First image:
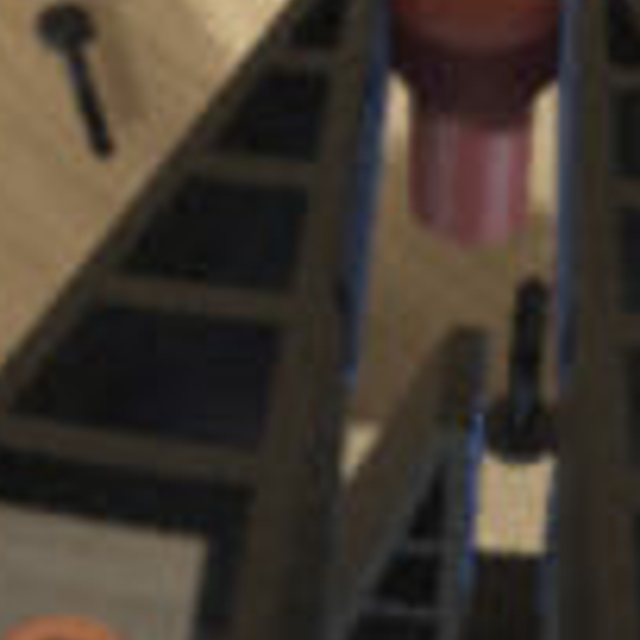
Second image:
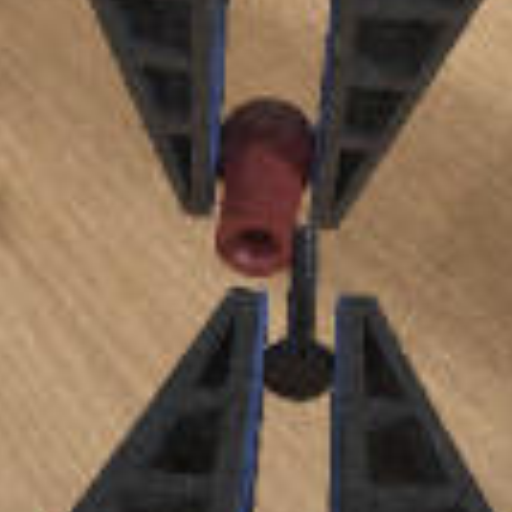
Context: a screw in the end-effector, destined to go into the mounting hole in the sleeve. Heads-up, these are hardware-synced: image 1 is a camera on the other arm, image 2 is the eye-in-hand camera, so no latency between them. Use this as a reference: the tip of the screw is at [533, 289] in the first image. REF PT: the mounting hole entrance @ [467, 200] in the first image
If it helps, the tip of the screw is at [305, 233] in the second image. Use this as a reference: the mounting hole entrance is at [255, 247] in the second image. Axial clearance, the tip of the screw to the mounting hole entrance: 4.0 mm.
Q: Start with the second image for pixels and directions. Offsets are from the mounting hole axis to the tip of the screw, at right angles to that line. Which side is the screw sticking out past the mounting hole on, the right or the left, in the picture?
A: right

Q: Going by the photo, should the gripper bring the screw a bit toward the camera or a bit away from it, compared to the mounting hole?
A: A bit away from the camera, 6.0 mm.

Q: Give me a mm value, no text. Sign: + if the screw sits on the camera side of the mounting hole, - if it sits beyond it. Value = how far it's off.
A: 6.0
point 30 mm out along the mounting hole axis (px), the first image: [458, 404]
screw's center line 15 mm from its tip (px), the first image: [523, 393]
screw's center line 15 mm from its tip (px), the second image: [300, 327]
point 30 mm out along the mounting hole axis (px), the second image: [233, 442]
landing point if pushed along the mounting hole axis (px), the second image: [307, 211]
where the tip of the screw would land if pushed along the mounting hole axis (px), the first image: [536, 258]

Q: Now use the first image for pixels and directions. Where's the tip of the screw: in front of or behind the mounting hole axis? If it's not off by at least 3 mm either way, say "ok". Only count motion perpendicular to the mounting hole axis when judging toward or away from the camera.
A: in front

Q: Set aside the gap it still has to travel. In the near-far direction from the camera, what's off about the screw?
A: It's too near the camera.
